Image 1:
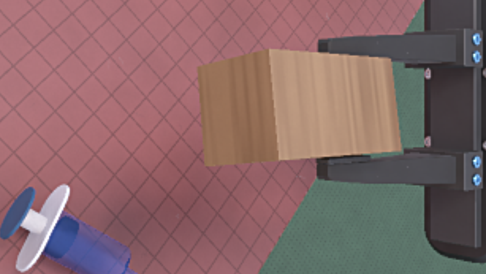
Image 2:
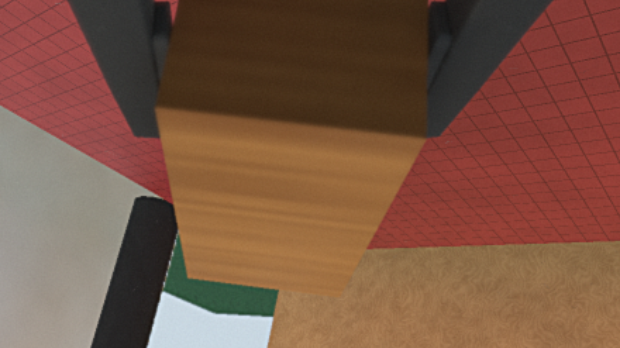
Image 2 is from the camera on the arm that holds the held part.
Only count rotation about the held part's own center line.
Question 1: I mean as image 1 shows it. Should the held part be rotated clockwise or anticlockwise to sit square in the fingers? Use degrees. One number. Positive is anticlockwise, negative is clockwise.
-8
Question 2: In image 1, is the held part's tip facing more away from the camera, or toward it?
toward
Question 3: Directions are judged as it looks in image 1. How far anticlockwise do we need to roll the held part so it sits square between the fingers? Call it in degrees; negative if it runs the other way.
-8
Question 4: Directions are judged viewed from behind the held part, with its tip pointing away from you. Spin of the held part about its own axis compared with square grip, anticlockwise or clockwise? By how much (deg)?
clockwise, 8 degrees
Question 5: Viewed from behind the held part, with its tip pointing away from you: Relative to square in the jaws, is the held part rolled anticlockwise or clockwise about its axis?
clockwise
